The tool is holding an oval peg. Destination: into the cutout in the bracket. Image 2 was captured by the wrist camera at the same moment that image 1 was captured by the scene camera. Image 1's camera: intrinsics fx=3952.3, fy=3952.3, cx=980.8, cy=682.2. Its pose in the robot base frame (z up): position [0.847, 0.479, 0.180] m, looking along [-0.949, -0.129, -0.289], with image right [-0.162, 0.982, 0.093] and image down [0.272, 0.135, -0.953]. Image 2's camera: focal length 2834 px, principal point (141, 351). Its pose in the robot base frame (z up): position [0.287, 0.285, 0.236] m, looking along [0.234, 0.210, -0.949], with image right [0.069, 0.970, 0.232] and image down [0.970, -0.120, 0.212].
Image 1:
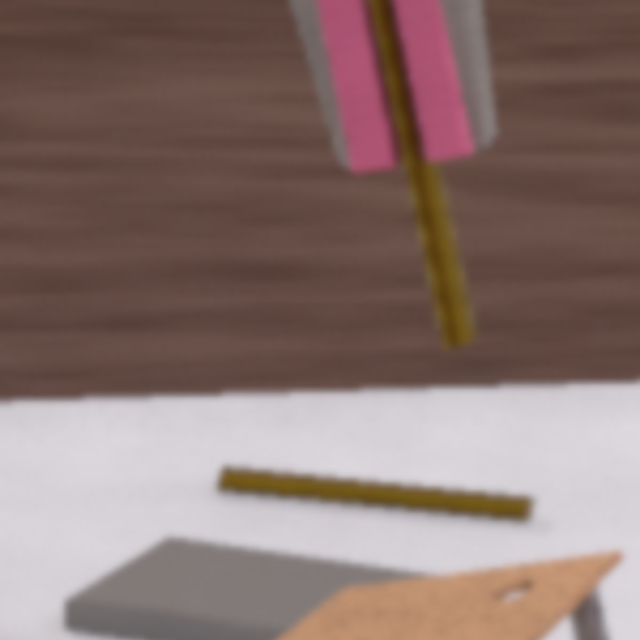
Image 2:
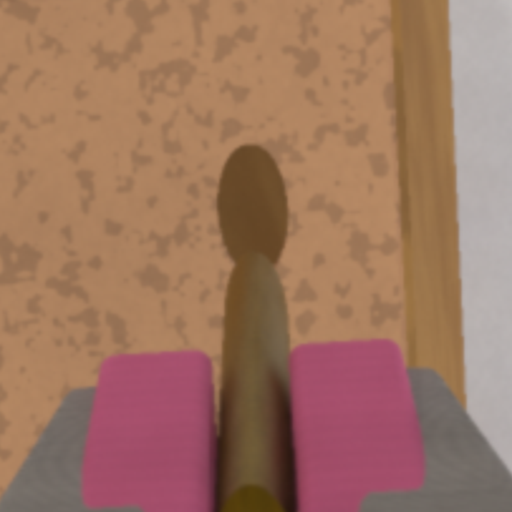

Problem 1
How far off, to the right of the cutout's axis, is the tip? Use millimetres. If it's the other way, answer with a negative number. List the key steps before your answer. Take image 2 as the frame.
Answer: Tip at (256, 320), cutout at (252, 211)
Gap along the axis ≈ 35.8 mm
Pushed straight in, it lands at (254, 217)
Its miss has a component of 2.1 px to the right
Scale that way ≈ 12.84 px/mm
Offset = 2.1 / 12.84 = 0.2 mm
Answer: 0.2
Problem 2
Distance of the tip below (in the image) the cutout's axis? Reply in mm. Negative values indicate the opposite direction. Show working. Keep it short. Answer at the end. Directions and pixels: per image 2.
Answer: Tip at (256, 320), cutout at (252, 211)
Gap along the axis ≈ 35.8 mm
Pushed straight in, it lands at (254, 217)
Its miss has a component of 6.3 px toward the bottom of the picture
Scale that way ≈ 12.55 px/mm
Offset = 6.3 / 12.55 = 0.5 mm
Answer: 0.5
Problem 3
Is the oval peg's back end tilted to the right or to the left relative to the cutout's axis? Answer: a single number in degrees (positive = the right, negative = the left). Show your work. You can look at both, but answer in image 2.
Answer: Tip at (256, 320)
30 mm back along its center line: (256, 442)
If it were straight, that would be at (258, 442)
The difference has a component of 2.3 px to the left
At about 18.05 px/mm, that's 2.3 / 18.05 = 0.1 mm
Its back end leans asin(0.1 / 30) = 0° that way
Answer: 0
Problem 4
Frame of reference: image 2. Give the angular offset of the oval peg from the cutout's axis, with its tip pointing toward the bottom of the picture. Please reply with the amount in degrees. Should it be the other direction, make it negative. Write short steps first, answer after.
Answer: Tip at (256, 320)
30 mm back along its center line: (256, 442)
If it were straight, that would be at (258, 442)
The difference has a component of 0.0 px toward the bottom of the picture
At about 17.3 px/mm, that's 0.0 / 17.3 = 0.0 mm
Its back end leans asin(0.0 / 30) = 0° that way
Answer: 0
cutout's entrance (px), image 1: (512, 590)
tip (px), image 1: (460, 342)
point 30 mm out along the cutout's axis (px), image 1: (469, 382)
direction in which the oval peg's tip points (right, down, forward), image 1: [0.18, 0.95, 0.24]
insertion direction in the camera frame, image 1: [0.17, 0.95, 0.24]
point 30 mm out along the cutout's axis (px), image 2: (253, 294)
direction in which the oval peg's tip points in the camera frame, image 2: [0.04, -0.24, 0.97]
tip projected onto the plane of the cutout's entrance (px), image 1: (512, 591)
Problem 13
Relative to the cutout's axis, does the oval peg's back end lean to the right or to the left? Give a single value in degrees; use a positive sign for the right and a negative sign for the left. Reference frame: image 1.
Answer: 0
